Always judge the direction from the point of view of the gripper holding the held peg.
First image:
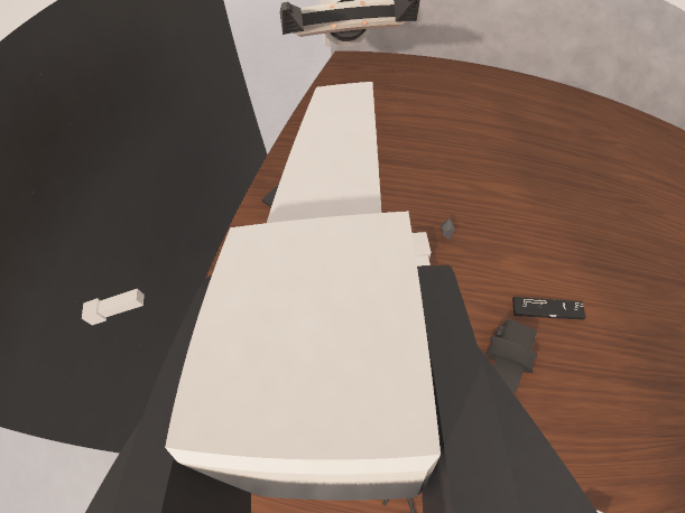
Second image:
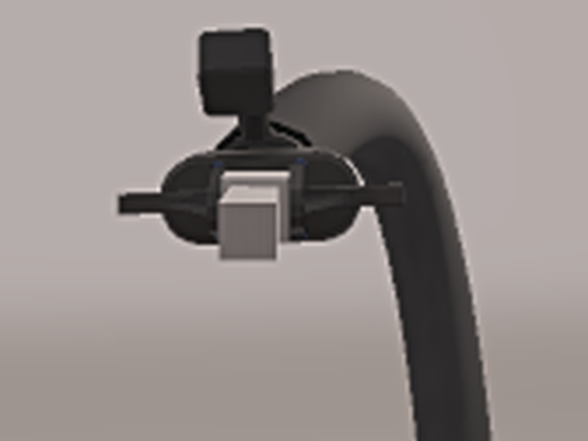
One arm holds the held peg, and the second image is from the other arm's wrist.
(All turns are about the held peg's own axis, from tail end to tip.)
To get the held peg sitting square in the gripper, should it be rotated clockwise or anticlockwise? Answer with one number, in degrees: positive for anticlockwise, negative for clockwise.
-2
